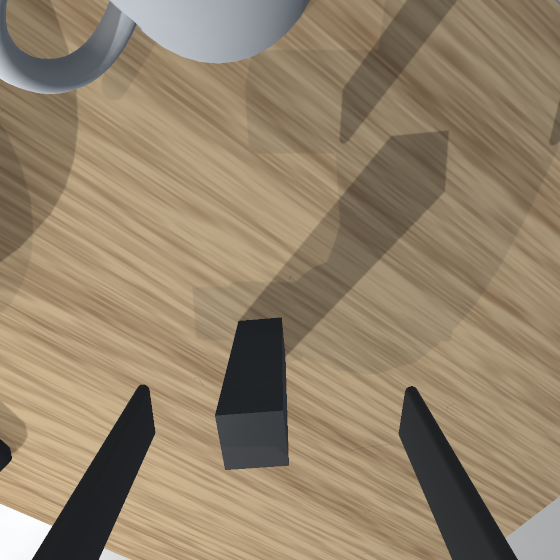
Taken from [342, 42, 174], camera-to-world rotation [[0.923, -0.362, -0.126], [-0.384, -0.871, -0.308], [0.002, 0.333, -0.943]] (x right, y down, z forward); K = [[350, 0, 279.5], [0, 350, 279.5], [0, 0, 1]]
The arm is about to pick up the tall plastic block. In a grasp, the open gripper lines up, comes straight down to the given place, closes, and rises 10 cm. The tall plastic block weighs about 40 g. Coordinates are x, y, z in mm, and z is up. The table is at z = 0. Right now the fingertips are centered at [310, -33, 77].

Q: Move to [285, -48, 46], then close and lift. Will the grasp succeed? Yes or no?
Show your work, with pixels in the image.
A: Open fingertips: [143, 404] and [333, 405]
Their height above the table: 46 mm
Way in: clear.
The fingers overlap it by 29 mm from their tips.
Width at the pads: 26 mm
Once gripped, the pads press on it head-on.
Weight: about 40 g
Center of mass: [258, 379], 7 mm horizontally from the middle of where it's gripped
The pads can hold that.
Answer: Yes

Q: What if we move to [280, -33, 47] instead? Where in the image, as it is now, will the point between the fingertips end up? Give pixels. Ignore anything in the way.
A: [212, 385]

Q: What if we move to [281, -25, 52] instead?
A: [204, 376]

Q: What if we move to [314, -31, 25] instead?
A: [283, 329]

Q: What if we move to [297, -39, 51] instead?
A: [254, 389]
